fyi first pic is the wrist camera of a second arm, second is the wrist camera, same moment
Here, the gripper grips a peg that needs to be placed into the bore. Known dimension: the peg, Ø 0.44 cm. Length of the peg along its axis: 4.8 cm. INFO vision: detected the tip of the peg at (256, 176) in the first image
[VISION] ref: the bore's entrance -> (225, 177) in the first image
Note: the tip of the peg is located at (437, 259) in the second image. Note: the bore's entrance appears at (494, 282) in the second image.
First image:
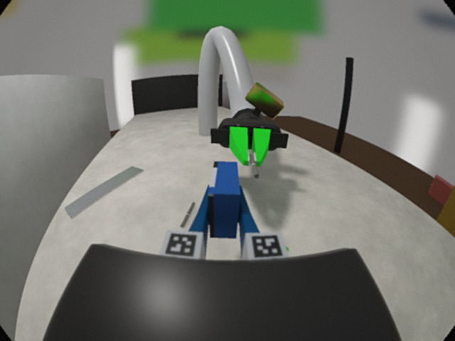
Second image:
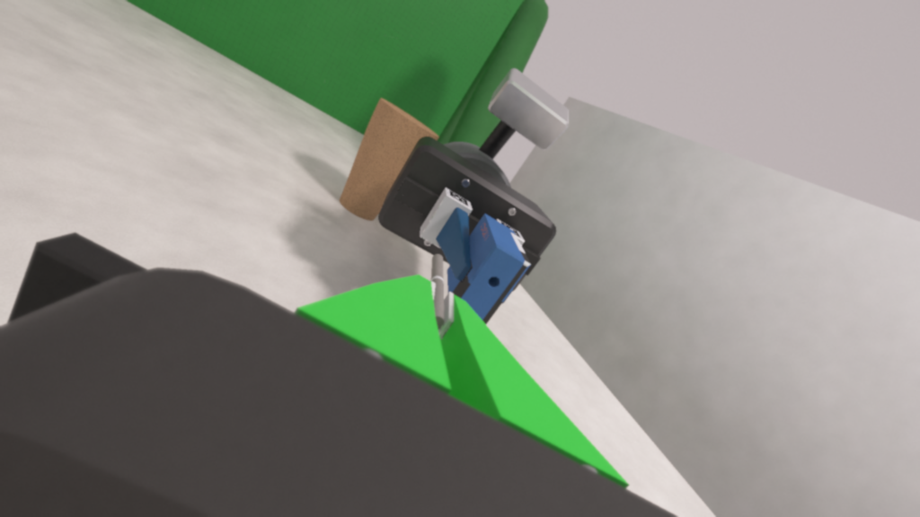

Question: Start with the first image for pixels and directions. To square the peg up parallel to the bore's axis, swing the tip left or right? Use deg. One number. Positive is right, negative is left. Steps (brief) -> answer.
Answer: Tip at (256, 176)
30 mm back along its center line: (252, 162)
If it were straight, that would be at (252, 162)
The difference has a component of 0.0 px right
At about 0.98 px/mm, that's 0.0 / 0.98 = 0.0 mm
Its rear end leans asin(0.0 / 30) = 0° that way
So: 0
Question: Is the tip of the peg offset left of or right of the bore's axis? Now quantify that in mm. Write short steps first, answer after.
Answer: Tip at (256, 176), bore at (225, 177)
Gap along the axis ≈ 5.9 mm
Pushed straight in, it lands at (257, 179)
Its miss has a component of 31.8 px right
Scale that way ≈ 1.23 px/mm
Offset = 31.8 / 1.23 = 25.9 mm
So: 25.9 mm right
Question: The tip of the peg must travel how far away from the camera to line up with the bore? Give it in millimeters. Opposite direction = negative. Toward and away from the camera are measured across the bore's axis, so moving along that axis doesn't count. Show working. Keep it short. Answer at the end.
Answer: The first image: tip at (256, 176), bore at (225, 177)
The second image: tip at (437, 259), bore at (494, 282)
Let g be the gap along the axis, d the offset away from the first image's camera, and s the offset to the right in the first image
s ≈ 26.0 mm
In the first image it looks 2.0 mm out along the axis: 0.48 g - 0.86 d + 0.17 s = 2.0
In the second image it looks -14.5 mm out along the axis: 0.44 g + 0.47 d - 0.77 s = -14.5
Solving: g = 6.0 mm, d = 6.1 mm
So: -6.1
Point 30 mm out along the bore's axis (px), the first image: (226, 162)
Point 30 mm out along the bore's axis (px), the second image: (504, 318)
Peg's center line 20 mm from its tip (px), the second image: (437, 280)
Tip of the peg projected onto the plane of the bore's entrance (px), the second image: (437, 253)
